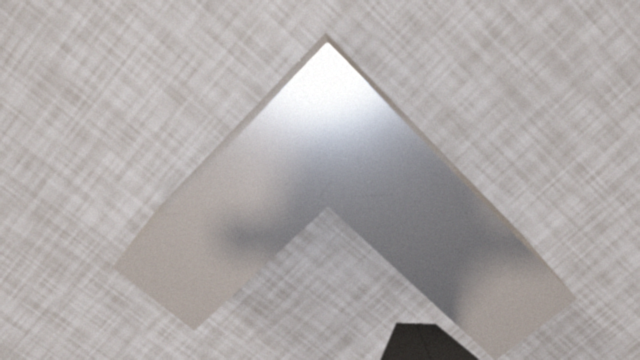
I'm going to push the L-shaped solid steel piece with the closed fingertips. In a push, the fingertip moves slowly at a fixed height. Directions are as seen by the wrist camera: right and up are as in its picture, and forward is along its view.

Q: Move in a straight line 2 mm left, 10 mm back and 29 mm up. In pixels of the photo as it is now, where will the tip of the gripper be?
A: (413, 220)

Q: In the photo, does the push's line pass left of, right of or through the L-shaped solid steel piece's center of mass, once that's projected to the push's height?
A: Right of it

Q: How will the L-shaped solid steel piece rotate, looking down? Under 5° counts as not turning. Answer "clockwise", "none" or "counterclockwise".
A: counterclockwise

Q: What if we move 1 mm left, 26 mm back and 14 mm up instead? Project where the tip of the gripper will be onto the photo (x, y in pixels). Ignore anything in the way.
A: (431, 308)
